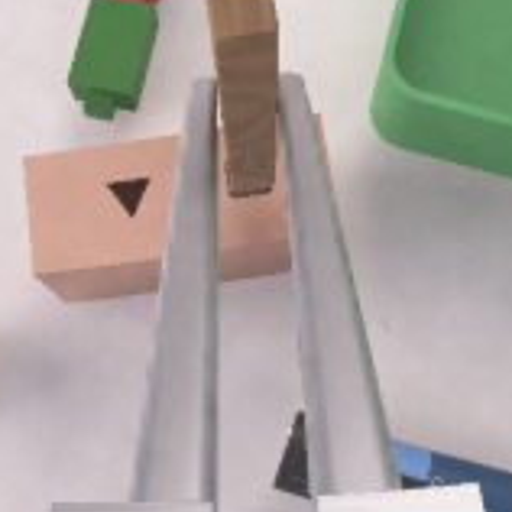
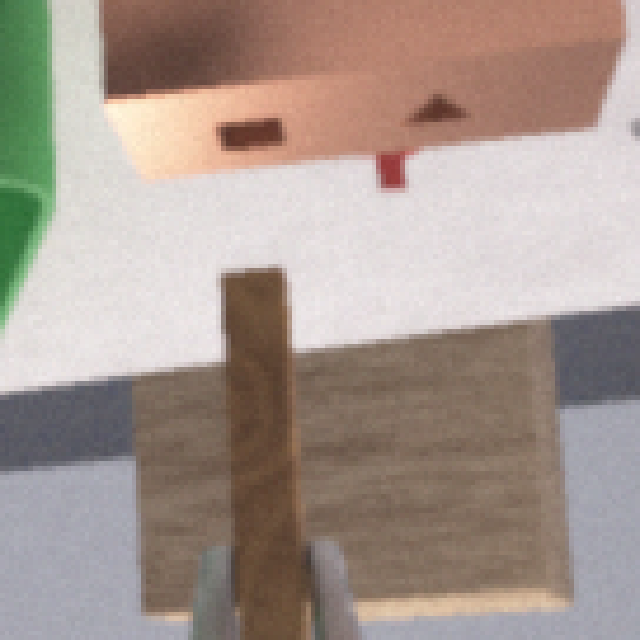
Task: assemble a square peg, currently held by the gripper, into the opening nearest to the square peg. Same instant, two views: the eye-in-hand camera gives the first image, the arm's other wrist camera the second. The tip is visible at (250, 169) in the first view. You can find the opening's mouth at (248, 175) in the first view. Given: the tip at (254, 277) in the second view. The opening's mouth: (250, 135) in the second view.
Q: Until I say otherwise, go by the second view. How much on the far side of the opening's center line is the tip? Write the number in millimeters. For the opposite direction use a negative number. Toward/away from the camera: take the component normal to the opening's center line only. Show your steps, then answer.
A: The second view: tip at (254, 277), opening at (250, 135)
The first view: tip at (250, 169), opening at (248, 175)
Let g be the gap along the axis, d the offset away from the second view's camera, and s the offset to the right in the second view
s ≈ -0.6 mm
In the second view it looks 20.1 mm out along the axis: 0.91 g + 0.41 d = 20.1
In the first view it looks 1.3 mm out along the axis: 0.28 g + 0.96 d + 0.01 s = 1.3
Solving: g = 24.7 mm, d = -5.9 mm
So: -5.9

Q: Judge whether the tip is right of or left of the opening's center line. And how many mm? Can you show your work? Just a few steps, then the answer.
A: Tip at (254, 277), opening at (250, 135)
Gap along the axis ≈ 24.7 mm
Pushed straight in, it lands at (245, 118)
Its miss has a component of 4.1 px left
Scale that way ≈ 6.57 px/mm
Offset = 4.1 / 6.57 = 0.6 mm
So: Left, 0.6 mm

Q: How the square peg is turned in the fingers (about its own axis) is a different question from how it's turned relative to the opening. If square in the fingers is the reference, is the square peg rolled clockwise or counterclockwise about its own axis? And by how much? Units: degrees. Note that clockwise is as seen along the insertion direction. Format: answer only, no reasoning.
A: Counterclockwise, 6°
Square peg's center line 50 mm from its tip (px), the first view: (245, 83)
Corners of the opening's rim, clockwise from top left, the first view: (223, 158), (266, 151), (273, 193), (229, 199)
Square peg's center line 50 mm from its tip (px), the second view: (273, 616)
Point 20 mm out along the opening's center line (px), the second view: (257, 259)
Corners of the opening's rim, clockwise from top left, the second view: (213, 124), (280, 116), (287, 144), (222, 152)
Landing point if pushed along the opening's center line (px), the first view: (252, 199)
